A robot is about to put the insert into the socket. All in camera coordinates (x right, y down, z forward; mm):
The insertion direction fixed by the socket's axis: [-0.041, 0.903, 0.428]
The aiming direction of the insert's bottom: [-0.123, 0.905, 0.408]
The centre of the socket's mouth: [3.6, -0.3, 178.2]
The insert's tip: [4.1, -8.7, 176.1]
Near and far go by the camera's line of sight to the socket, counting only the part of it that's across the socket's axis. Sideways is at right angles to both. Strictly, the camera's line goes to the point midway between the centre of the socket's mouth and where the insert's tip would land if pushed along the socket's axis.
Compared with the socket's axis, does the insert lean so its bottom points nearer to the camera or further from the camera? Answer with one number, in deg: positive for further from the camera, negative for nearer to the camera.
-1

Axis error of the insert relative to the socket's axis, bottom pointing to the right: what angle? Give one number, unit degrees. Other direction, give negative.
-5

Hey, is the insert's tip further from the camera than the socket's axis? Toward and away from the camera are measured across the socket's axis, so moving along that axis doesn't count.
Yes
